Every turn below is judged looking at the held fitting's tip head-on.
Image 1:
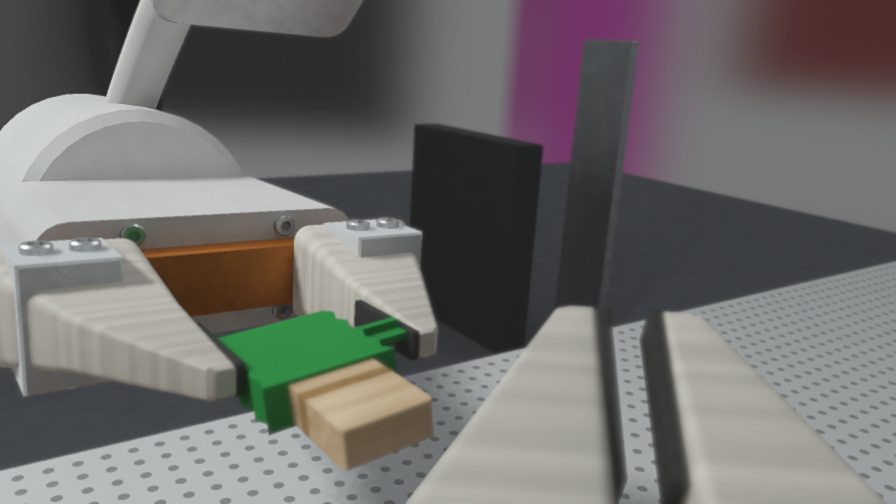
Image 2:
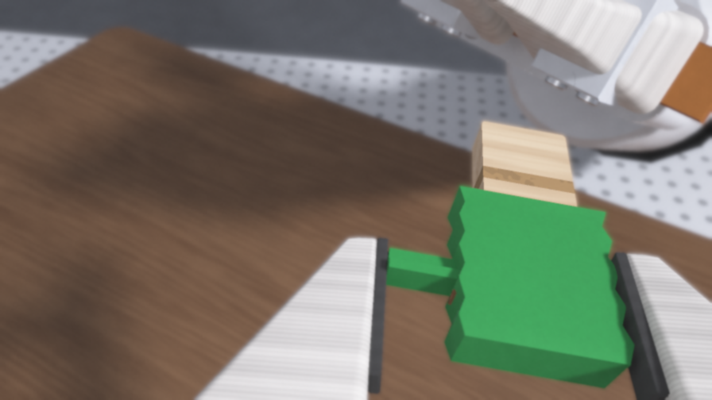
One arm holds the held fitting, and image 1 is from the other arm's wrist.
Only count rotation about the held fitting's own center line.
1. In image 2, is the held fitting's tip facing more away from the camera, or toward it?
away
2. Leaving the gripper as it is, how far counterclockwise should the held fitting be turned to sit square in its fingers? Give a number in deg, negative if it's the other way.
-7
